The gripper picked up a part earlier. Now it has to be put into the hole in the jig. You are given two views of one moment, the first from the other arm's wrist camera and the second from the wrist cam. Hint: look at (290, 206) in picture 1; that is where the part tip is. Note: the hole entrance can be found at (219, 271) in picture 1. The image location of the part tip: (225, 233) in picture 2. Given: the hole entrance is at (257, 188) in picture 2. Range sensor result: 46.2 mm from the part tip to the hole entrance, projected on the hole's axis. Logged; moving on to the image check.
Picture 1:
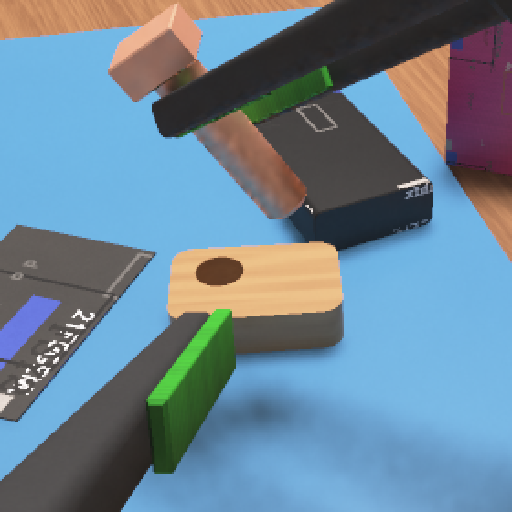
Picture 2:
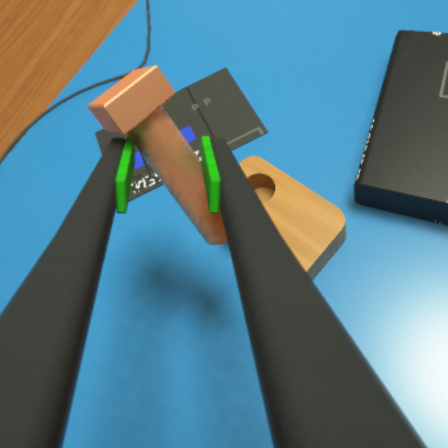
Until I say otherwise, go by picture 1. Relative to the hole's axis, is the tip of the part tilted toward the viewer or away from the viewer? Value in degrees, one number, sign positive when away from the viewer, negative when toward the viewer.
-9

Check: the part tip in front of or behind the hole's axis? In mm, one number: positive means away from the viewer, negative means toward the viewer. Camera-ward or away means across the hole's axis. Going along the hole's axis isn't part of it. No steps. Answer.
-34

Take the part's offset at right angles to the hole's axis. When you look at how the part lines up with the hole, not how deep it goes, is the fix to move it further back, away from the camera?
Yes
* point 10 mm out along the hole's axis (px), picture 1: (216, 246)
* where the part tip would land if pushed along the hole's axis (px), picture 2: (251, 279)

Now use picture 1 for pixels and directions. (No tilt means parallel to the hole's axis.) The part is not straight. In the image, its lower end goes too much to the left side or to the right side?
right
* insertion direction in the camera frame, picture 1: [-0.05, 0.78, 0.63]
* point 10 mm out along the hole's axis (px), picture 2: (253, 177)
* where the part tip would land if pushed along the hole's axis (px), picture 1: (299, 332)
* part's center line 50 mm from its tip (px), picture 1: (167, 64)

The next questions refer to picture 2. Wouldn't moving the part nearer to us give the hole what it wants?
No

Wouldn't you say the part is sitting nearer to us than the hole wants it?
Yes
